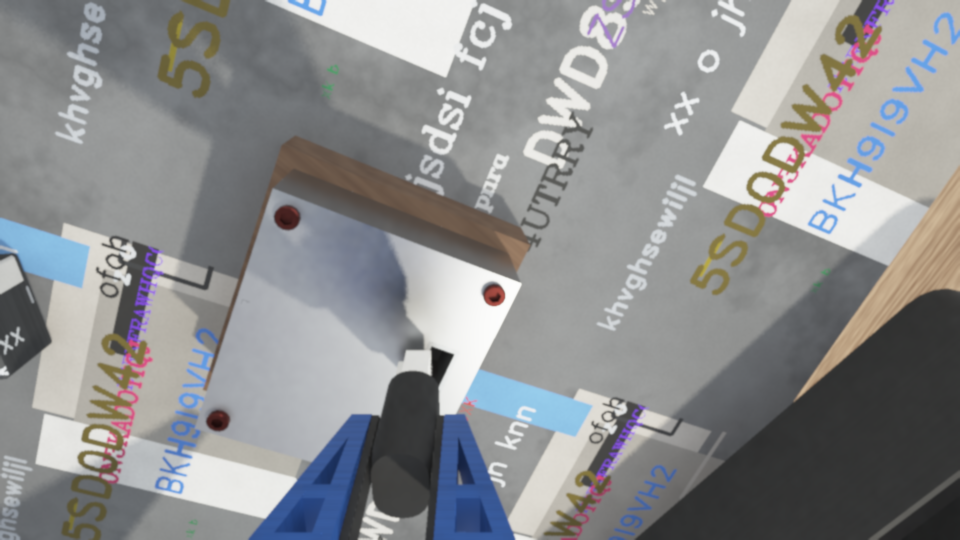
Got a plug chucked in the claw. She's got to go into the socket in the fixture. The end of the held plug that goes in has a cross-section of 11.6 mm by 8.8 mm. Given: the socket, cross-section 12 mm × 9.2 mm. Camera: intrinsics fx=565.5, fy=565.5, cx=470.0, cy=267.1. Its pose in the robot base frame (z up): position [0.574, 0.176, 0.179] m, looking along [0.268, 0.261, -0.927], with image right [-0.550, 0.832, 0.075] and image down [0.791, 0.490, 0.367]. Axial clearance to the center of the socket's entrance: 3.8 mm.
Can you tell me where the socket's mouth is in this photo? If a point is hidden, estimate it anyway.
(435, 367)
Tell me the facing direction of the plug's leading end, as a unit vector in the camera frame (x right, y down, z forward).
[0.00, -0.36, 0.93]
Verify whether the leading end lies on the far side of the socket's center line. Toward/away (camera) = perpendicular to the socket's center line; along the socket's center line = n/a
No
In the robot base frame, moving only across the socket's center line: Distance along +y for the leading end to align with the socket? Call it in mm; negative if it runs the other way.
4.8
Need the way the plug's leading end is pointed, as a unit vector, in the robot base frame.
[-0.03, 0.07, -1.00]
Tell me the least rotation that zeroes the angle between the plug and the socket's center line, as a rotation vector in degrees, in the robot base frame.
[-4, -2, 0]
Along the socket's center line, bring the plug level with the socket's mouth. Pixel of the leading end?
(419, 361)
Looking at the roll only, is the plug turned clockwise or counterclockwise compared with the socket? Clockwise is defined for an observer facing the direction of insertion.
Counterclockwise
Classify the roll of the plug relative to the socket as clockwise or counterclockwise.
Counterclockwise
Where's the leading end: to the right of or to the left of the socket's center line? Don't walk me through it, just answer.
Left
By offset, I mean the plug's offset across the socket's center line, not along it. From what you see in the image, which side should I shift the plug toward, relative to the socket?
The right
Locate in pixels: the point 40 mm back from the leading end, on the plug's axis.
(402, 470)
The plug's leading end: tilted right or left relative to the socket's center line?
Right
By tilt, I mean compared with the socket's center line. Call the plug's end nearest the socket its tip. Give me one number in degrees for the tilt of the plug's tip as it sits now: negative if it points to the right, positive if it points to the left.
-4.3°
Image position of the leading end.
(419, 368)
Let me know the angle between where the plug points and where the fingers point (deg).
0.0°
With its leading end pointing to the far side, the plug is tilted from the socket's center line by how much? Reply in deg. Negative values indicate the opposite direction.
0.4
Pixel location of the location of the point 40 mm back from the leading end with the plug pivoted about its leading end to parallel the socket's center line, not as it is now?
(417, 471)
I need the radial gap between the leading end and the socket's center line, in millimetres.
4.8 mm
